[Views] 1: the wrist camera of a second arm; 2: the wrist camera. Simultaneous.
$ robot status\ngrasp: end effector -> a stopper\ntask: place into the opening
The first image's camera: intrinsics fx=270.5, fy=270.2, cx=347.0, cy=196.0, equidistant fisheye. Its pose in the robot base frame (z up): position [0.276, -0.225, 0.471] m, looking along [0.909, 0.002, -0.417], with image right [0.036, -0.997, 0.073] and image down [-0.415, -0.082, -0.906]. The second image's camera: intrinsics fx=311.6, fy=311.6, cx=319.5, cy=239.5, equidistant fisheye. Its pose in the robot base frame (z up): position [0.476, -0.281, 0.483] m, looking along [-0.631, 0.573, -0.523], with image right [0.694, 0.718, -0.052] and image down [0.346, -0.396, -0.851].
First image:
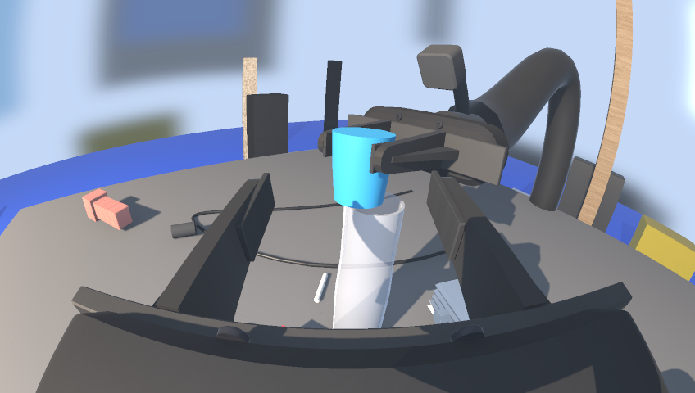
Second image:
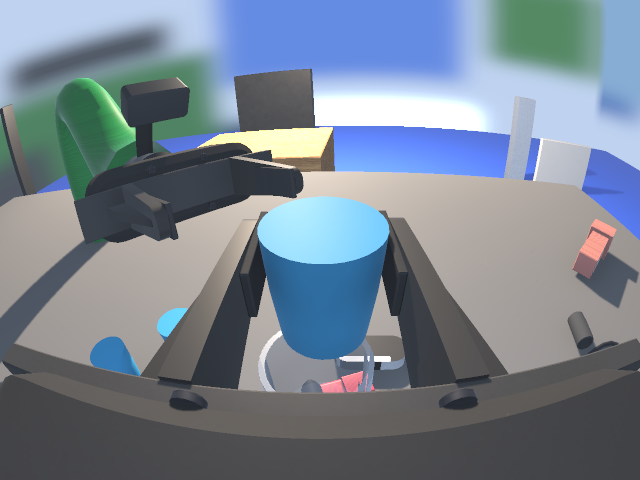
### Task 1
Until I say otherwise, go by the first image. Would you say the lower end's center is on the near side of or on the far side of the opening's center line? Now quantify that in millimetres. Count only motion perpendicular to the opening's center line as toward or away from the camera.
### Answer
Near side, 7 mm

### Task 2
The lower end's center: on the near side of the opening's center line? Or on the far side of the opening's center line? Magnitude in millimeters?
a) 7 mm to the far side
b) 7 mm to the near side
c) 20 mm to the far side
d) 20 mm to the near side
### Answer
b

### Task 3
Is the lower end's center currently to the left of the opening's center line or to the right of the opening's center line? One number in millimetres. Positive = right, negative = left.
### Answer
-10

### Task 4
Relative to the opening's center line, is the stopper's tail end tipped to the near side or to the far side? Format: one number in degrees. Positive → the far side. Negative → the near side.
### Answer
+2

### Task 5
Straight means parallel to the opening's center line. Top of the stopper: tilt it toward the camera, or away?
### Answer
Toward
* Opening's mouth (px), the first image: (375, 201)
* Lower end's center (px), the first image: (358, 198)
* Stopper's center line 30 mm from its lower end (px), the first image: (362, 148)
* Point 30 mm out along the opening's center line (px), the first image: (380, 155)
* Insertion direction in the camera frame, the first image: [-0.07, 0.91, 0.42]
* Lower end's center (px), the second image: (324, 325)
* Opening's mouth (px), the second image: (315, 360)
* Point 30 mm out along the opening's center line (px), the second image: (308, 292)
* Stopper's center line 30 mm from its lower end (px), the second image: (323, 253)
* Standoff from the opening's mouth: 4 mm
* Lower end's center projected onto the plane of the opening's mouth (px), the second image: (325, 333)
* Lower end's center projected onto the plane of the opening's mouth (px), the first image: (358, 204)
